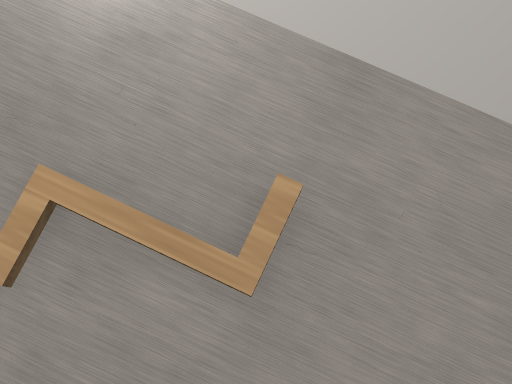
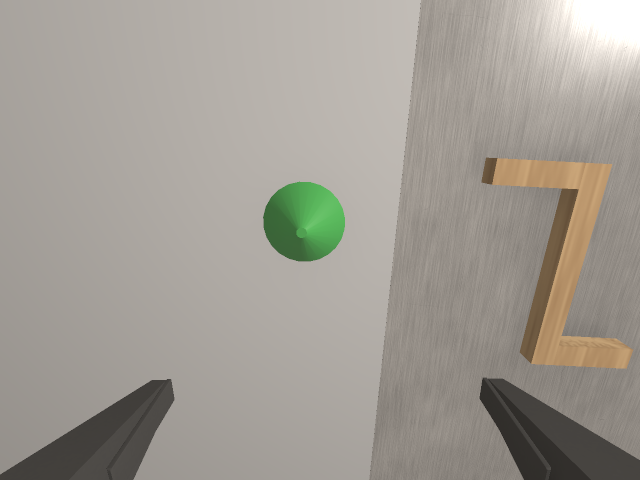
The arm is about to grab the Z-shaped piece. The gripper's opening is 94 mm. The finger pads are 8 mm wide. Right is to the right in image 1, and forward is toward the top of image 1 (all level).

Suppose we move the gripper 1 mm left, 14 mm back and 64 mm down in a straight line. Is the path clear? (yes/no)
yes
